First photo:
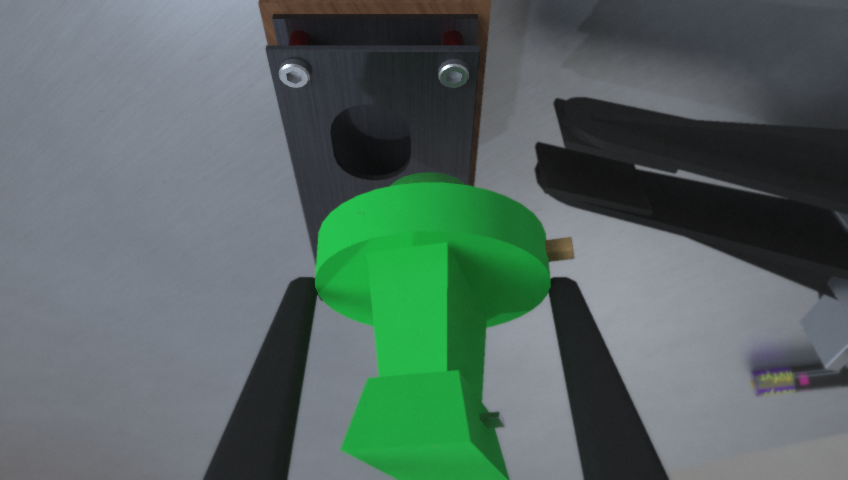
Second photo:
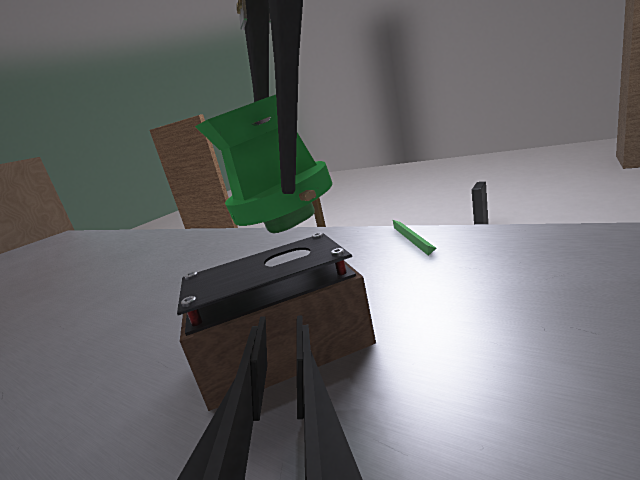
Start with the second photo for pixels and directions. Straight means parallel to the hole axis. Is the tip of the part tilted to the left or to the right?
The tip is tilted to the right.
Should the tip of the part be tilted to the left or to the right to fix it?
The tip should be tilted to the left.
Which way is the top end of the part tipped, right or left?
It's tipped left.
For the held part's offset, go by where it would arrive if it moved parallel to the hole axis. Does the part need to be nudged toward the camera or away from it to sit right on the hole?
Away from it
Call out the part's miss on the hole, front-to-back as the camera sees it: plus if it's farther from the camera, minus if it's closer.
-14 mm
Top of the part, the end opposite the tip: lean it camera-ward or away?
Away
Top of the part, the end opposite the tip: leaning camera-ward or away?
Camera-ward
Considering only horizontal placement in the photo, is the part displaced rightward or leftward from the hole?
It's displaced rightward.
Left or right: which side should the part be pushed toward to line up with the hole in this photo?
left
